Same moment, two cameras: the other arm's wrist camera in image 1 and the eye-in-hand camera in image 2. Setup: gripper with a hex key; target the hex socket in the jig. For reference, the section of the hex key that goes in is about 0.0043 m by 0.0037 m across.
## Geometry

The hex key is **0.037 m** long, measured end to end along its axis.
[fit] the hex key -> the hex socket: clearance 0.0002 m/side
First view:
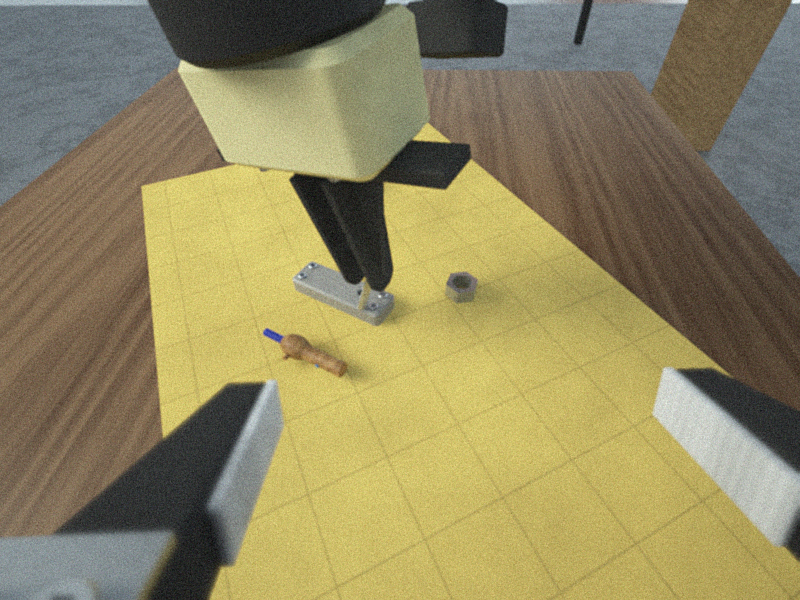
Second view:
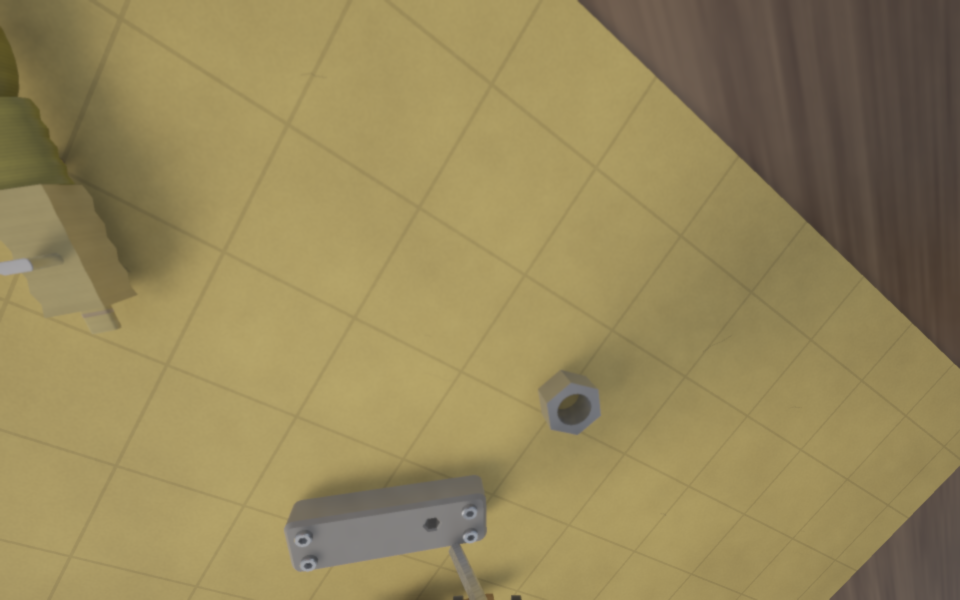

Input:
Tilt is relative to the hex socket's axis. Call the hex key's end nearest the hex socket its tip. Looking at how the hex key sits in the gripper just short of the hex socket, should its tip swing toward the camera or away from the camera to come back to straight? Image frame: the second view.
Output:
Its tip should swing 6° toward the camera.

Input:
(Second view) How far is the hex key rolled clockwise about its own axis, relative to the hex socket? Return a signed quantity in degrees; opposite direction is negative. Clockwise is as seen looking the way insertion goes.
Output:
0

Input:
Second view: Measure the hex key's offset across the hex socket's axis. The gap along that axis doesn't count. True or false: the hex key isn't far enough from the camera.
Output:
False

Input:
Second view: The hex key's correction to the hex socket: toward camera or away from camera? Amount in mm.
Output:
Toward camera, 10.1 mm.

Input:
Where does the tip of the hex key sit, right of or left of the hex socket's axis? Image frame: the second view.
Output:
Right

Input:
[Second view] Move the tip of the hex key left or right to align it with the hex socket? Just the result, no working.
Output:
Left

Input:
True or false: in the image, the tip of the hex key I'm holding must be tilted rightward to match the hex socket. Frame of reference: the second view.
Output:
True
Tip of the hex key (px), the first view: [360, 307]
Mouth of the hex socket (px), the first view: [361, 292]
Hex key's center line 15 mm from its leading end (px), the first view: [366, 289]
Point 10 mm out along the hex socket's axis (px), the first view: [360, 279]
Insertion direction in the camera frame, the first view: [0.02, 0.68, 0.73]
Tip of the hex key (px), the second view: [454, 548]
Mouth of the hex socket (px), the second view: [432, 524]
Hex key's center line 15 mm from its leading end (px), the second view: [473, 589]
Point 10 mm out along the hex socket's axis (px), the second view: [433, 556]
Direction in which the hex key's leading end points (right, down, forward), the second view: [-0.42, -0.15, 0.90]
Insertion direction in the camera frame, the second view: [-0.17, -0.28, 0.94]
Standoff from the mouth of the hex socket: 0.6 mm
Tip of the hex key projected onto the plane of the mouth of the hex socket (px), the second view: [454, 546]
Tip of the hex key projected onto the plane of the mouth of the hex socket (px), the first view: [360, 308]

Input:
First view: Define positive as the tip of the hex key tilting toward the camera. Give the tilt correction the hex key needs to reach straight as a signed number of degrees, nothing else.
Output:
5

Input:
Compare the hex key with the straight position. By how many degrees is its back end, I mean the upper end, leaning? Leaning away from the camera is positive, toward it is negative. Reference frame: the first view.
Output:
-5°
